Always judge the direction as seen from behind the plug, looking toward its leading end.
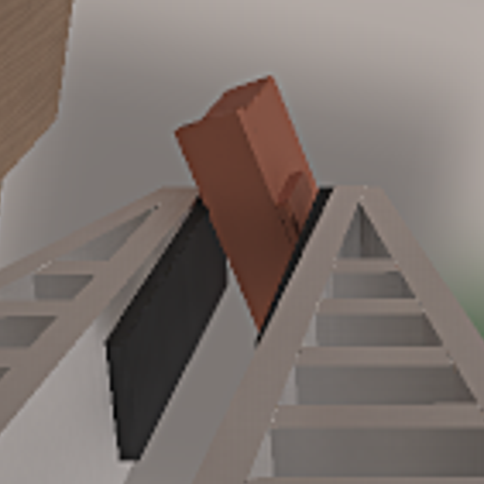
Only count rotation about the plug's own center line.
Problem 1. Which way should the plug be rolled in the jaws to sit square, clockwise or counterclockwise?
Clockwise
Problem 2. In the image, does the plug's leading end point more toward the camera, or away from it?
Away
